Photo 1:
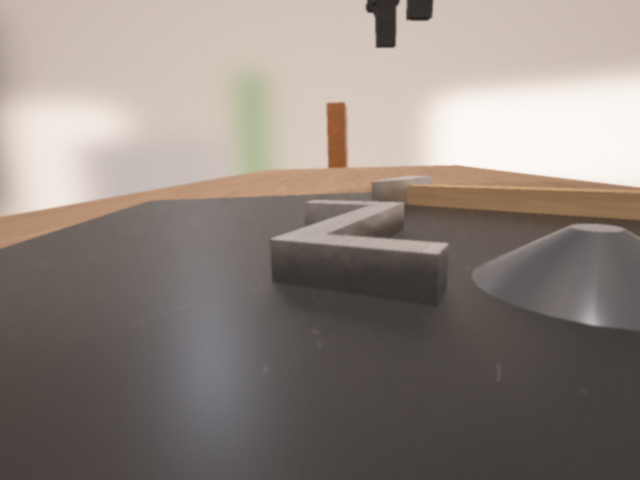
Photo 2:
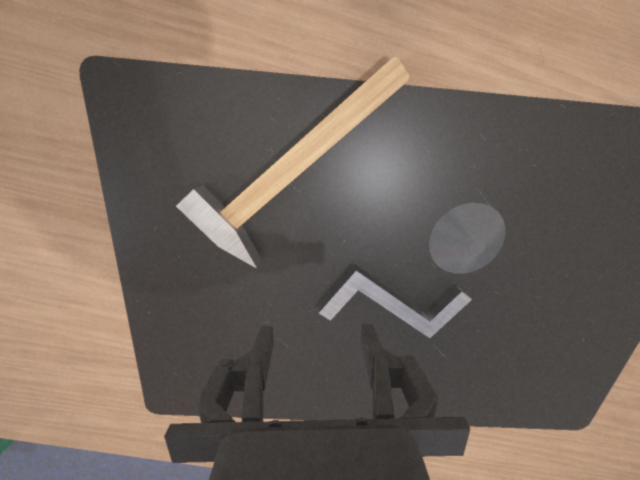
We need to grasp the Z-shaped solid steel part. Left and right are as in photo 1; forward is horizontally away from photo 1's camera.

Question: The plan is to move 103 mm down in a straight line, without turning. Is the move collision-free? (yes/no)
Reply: yes
